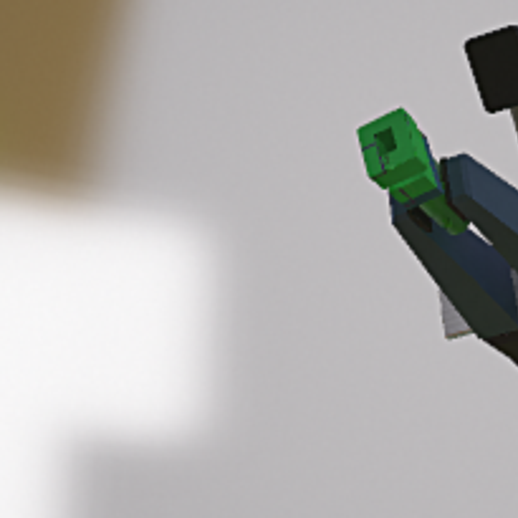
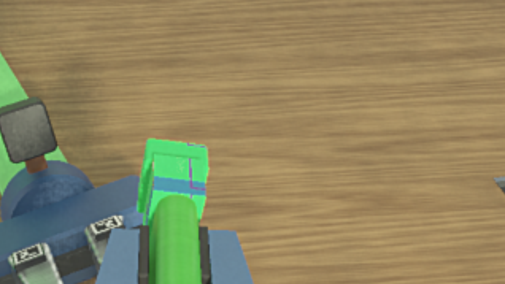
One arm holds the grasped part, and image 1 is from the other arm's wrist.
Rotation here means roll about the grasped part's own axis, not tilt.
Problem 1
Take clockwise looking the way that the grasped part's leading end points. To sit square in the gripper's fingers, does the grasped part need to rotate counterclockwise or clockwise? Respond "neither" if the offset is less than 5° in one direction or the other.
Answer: counterclockwise
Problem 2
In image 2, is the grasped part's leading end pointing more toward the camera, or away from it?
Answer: away
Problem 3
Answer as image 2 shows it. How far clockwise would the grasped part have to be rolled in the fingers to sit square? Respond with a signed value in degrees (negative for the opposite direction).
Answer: -8
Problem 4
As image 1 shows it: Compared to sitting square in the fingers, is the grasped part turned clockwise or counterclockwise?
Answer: counterclockwise
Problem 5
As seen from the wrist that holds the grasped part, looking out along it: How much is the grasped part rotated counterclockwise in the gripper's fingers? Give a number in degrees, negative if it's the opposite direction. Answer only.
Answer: -8
